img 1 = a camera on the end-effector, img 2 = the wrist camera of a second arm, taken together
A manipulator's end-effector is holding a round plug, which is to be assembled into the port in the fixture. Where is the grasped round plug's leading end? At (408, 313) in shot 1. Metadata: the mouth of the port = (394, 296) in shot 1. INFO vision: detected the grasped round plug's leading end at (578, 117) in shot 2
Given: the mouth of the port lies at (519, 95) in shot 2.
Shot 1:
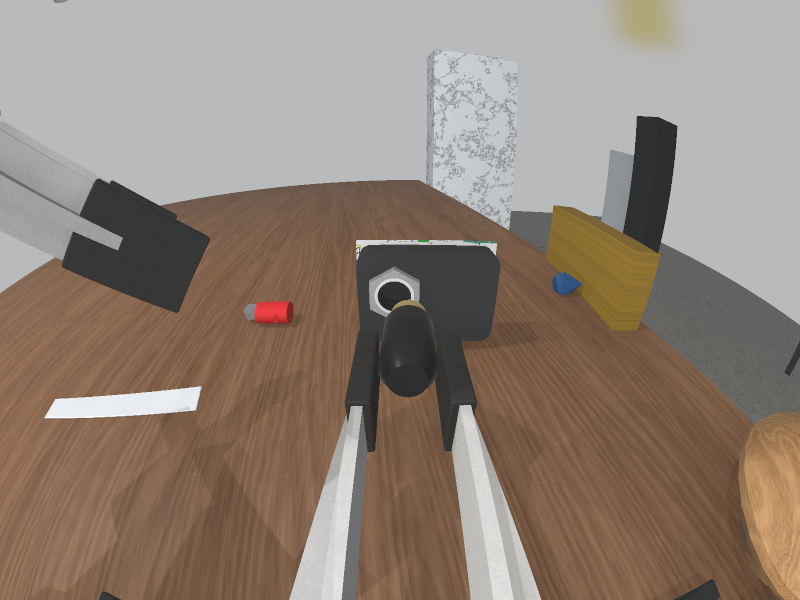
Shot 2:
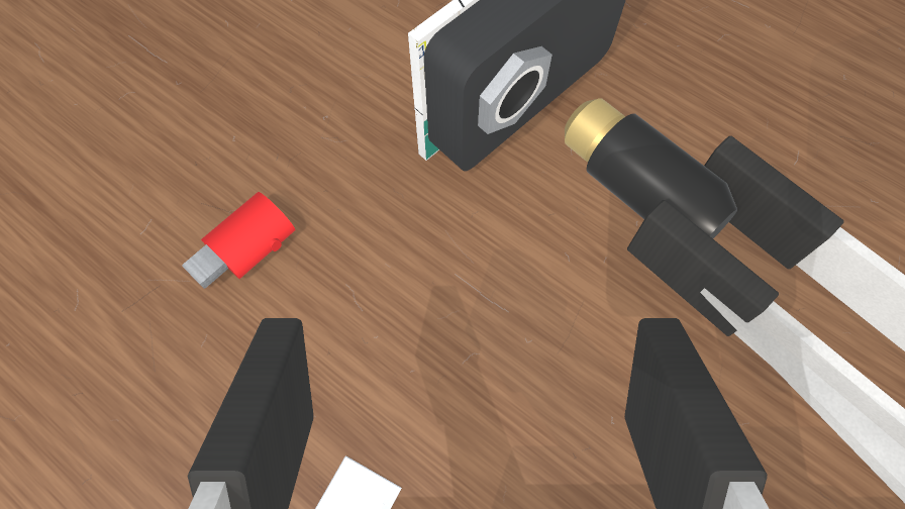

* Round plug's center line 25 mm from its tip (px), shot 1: (408, 339)
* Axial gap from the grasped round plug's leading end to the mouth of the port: 19 mm
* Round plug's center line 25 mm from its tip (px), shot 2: (639, 166)
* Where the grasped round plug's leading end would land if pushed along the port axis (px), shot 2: (535, 82)
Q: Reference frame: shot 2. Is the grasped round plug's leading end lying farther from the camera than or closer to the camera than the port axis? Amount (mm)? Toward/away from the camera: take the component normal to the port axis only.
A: 4 mm farther
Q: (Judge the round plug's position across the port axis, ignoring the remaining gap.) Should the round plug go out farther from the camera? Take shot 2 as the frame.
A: No
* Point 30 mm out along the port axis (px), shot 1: (393, 325)
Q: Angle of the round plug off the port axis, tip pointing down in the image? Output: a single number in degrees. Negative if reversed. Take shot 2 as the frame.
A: 0.5
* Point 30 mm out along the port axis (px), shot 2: (590, 153)
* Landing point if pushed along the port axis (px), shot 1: (407, 297)
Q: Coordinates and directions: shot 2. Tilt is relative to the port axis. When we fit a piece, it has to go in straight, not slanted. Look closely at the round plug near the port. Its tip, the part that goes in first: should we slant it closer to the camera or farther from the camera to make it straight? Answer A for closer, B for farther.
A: A
